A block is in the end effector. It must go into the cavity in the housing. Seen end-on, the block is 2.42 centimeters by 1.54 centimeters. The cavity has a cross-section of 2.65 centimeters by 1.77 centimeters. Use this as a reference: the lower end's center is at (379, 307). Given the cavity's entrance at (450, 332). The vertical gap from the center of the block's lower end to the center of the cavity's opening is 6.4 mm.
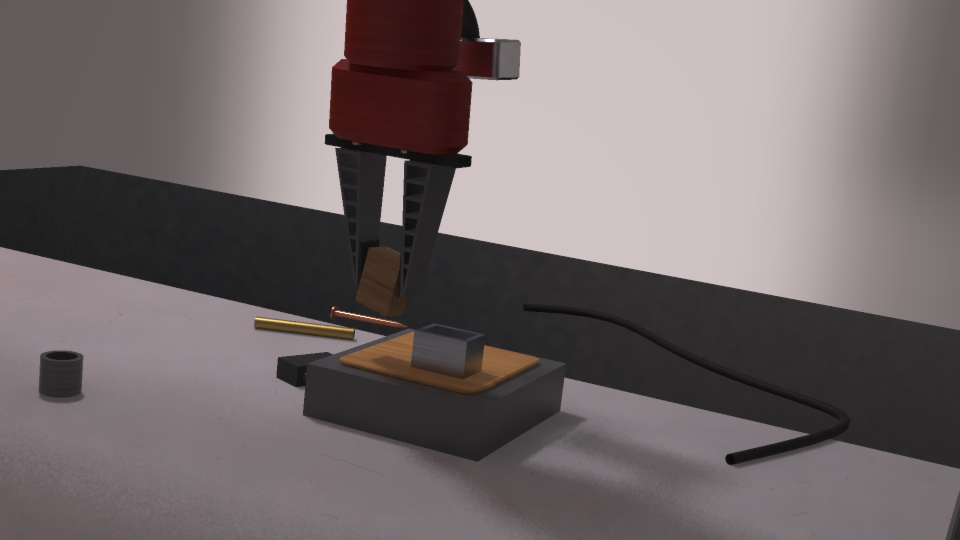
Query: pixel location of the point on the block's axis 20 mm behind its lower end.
(387, 275)
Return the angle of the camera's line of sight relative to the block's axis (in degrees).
73
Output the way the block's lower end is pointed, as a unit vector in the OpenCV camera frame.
[-0.27, 0.93, 0.25]
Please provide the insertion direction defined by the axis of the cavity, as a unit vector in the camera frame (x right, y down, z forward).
[-0.11, 0.98, 0.18]
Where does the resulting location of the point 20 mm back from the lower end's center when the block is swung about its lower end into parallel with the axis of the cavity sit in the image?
(382, 273)
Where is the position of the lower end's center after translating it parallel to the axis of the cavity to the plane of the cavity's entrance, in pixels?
(378, 318)
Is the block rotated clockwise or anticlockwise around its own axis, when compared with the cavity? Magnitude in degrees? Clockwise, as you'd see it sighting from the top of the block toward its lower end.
10 degrees clockwise
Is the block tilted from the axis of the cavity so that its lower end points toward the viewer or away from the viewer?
Away
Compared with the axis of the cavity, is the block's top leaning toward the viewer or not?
Yes
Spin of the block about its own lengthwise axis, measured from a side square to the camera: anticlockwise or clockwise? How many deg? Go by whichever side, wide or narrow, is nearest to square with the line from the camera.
36 degrees clockwise
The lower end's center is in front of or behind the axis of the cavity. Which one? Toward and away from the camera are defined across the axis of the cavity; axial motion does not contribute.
Behind
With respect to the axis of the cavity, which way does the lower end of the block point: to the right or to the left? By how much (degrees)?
9 degrees left
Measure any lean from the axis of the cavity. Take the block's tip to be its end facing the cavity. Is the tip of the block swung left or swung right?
It's swung left.
